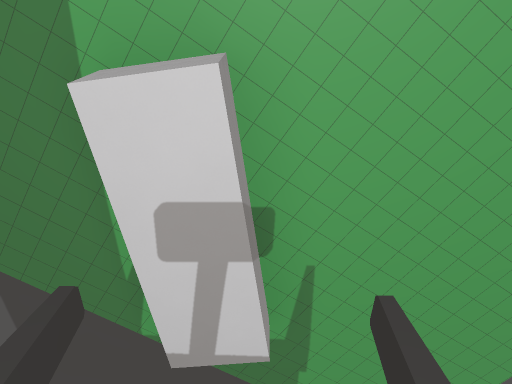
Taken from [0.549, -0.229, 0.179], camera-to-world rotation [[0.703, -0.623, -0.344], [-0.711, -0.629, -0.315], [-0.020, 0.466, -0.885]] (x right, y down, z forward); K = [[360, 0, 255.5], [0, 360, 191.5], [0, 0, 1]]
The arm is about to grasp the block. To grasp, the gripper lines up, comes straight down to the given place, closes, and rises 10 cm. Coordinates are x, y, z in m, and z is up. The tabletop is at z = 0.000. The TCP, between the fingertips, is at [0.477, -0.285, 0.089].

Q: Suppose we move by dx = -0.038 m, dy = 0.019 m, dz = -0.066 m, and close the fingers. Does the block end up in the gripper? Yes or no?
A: Yes

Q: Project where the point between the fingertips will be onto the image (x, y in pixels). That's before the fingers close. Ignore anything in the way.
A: [162, 227]

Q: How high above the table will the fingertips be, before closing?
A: 0.023 m

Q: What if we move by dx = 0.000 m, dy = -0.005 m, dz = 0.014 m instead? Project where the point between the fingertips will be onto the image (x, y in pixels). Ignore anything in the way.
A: [233, 344]

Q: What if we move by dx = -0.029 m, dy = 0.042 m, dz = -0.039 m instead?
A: [116, 217]
